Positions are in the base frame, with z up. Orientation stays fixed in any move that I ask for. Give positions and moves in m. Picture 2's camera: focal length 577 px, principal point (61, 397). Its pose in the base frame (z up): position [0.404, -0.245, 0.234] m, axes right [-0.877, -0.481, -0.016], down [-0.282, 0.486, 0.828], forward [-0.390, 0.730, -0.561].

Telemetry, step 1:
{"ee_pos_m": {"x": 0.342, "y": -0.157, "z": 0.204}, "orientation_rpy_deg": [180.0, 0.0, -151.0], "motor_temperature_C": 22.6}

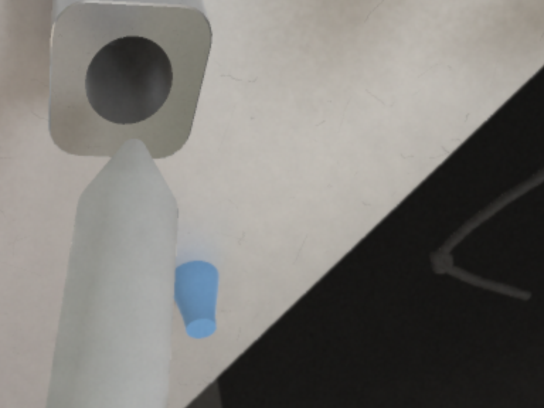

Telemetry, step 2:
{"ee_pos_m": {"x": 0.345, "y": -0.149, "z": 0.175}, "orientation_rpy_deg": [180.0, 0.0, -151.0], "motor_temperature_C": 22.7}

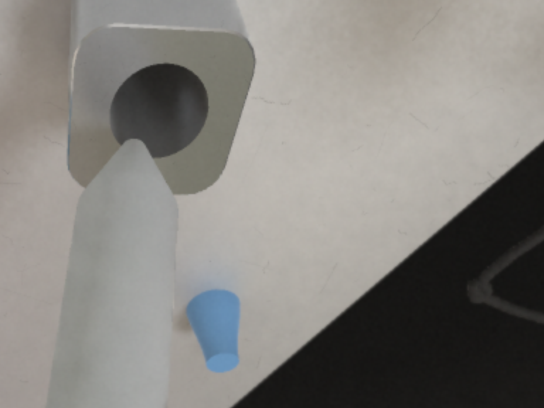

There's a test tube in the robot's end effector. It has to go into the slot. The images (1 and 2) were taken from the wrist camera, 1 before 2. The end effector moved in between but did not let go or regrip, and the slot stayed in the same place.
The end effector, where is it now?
{"x": 0.345, "y": -0.149, "z": 0.175}
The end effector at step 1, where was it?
{"x": 0.342, "y": -0.157, "z": 0.204}
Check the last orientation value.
[180.0, 0.0, -151.0]
